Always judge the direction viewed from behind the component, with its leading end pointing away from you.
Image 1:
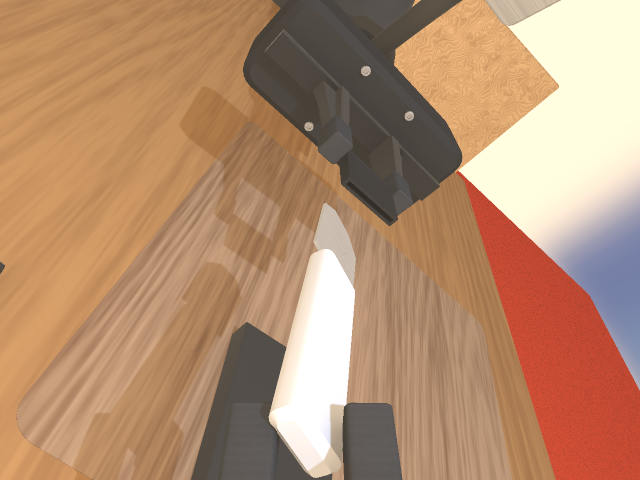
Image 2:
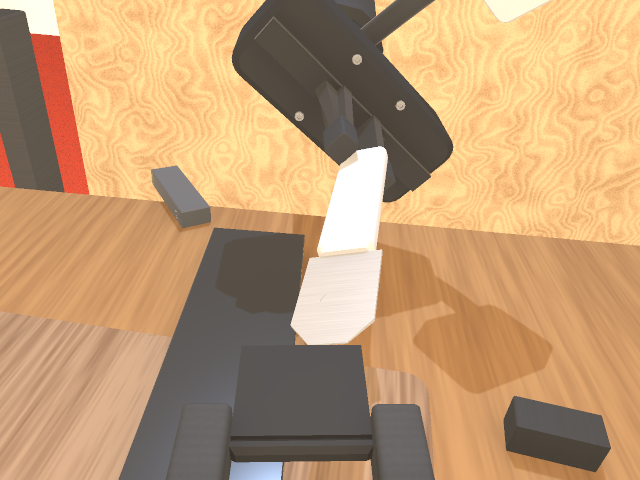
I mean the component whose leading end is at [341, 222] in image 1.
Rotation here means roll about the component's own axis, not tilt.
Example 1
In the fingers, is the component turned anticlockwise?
yes
